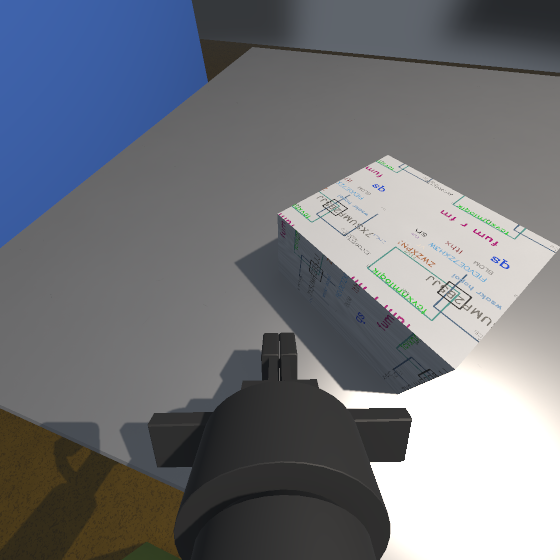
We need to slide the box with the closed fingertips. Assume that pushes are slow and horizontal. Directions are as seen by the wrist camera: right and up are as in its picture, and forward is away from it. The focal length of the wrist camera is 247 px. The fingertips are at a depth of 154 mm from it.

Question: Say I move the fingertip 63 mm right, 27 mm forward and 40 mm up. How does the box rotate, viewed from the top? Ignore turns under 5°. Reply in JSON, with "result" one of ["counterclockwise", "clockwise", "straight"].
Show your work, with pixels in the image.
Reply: The push goes from [279, 345] to [365, 281].
In the image, it goes mostly right.
The center of mass is at [392, 261].
The push's line passes through the center of mass.
Pushing right, through the center of mass, slides it with almost no turn.
Answer: {"result": "straight"}

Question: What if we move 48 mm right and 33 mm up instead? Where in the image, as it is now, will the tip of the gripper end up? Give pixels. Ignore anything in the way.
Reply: [356, 293]

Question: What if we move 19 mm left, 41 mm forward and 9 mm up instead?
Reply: [255, 320]

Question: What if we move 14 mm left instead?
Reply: [257, 345]
